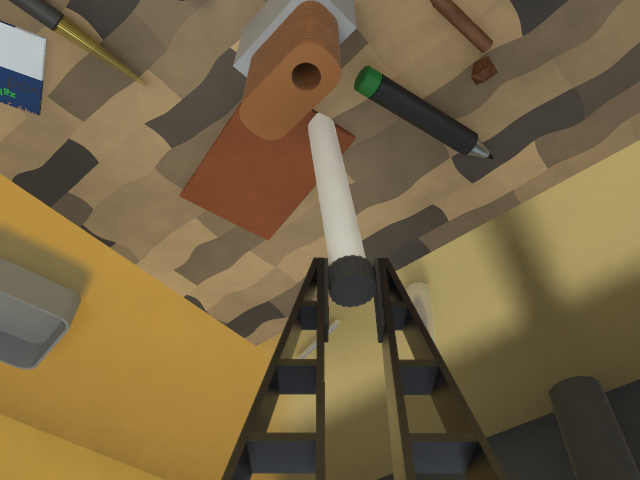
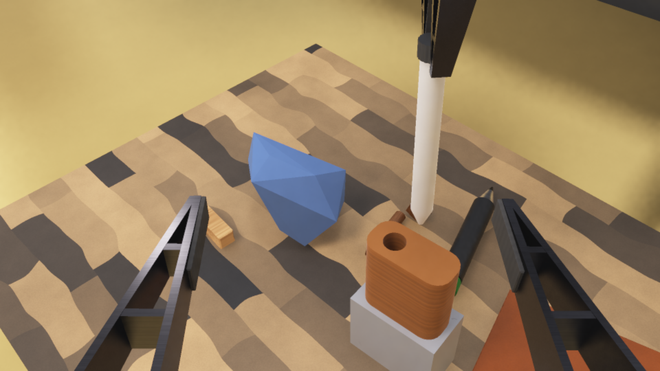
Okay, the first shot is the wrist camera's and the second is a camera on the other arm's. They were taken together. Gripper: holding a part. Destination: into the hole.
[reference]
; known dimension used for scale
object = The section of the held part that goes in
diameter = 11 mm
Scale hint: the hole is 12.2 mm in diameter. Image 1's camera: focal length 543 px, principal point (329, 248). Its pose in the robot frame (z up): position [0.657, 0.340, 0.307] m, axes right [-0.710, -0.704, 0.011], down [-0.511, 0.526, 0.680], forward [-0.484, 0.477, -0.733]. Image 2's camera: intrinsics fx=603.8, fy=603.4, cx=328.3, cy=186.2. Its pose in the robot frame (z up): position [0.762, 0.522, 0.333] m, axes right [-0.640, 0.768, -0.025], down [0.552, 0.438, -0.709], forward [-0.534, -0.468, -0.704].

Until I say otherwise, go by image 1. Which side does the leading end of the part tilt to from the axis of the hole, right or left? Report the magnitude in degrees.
Left, 6 deg
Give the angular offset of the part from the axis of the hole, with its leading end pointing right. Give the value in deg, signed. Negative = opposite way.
-6
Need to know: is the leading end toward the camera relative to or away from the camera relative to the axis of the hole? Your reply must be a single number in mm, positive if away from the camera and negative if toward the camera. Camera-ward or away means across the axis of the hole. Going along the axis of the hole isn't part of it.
14
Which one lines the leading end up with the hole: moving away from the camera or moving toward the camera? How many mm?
Toward, 14 mm
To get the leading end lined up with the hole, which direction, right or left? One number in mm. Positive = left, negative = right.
6
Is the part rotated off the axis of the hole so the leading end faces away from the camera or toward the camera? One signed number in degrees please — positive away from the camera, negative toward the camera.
1
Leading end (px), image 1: (319, 115)
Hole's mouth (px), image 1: (306, 76)
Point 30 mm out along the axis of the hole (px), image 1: (304, 113)
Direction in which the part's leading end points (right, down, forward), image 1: [-0.11, -0.67, 0.73]
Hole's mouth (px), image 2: (394, 241)
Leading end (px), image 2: (420, 222)
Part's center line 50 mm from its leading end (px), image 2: (426, 142)
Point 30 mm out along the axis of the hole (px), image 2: (398, 200)
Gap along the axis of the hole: 7 mm
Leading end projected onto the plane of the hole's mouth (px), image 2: (419, 231)
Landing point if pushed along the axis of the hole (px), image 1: (319, 107)
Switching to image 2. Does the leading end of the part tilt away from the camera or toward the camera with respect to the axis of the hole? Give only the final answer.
Toward
